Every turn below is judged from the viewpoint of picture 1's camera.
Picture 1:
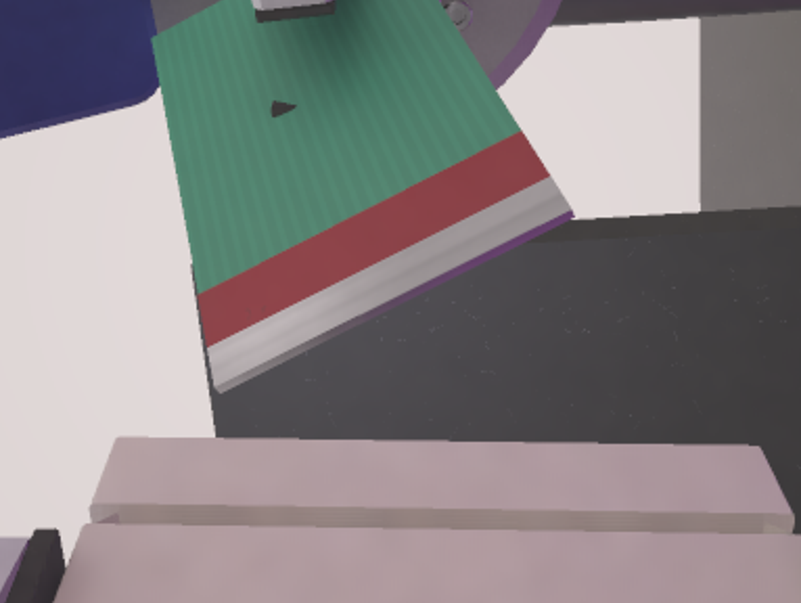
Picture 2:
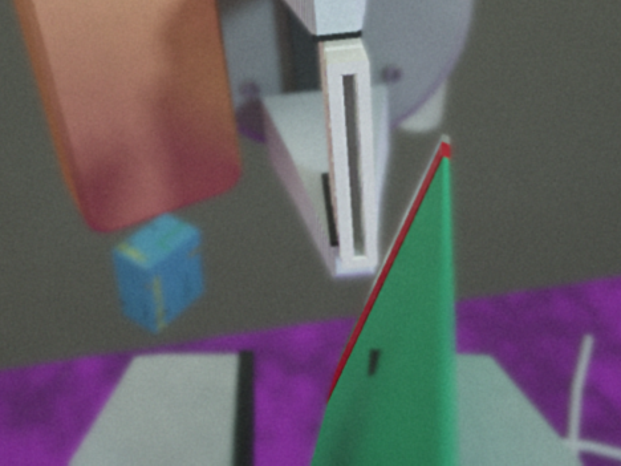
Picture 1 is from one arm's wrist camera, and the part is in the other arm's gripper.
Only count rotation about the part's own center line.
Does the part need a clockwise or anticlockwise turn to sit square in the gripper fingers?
clockwise
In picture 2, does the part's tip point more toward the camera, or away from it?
away
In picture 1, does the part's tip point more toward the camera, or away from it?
toward
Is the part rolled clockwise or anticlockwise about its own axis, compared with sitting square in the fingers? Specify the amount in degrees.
20.5° anticlockwise
